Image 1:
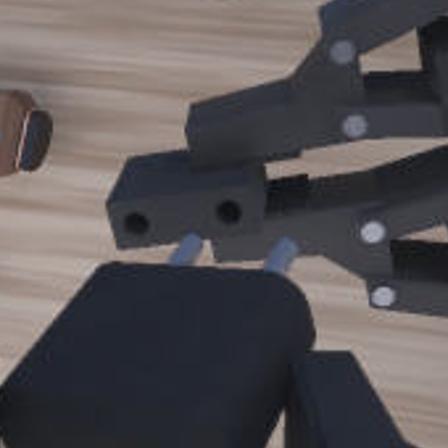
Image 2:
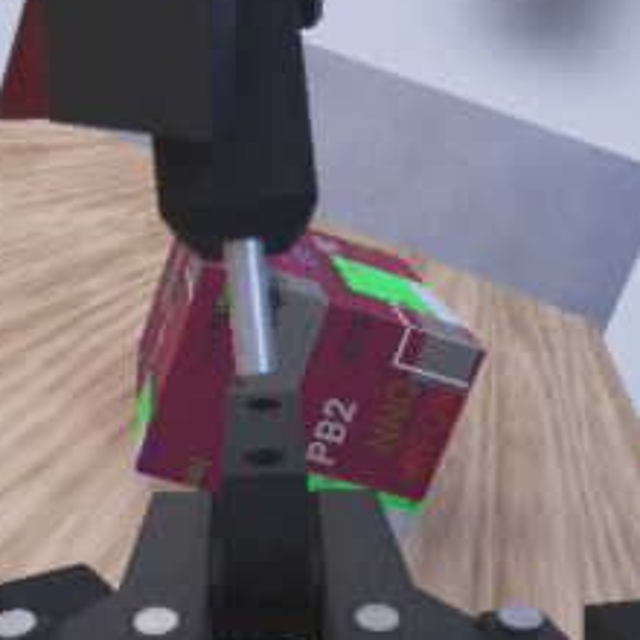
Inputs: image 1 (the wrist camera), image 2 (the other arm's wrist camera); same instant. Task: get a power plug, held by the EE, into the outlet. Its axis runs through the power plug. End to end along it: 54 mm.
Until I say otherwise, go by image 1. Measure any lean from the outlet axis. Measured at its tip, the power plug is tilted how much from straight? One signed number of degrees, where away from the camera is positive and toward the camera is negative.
-12°
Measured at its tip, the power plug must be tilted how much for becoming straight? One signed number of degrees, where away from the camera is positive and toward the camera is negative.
+12°
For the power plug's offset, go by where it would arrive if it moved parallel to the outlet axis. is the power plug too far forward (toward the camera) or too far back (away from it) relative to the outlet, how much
too far forward, 4.8 mm
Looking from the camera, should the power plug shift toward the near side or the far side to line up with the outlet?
Far side
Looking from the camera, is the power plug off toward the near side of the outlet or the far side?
Near side
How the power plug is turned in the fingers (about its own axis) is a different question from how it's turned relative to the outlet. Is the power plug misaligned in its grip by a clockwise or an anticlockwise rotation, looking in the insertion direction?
Anticlockwise
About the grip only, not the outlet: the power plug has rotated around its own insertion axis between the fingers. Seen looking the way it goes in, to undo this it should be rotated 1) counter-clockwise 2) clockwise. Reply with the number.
2
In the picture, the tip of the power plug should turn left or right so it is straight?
left
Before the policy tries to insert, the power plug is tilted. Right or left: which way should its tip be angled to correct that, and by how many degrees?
Left, 14 degrees
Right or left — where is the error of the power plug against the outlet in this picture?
Right
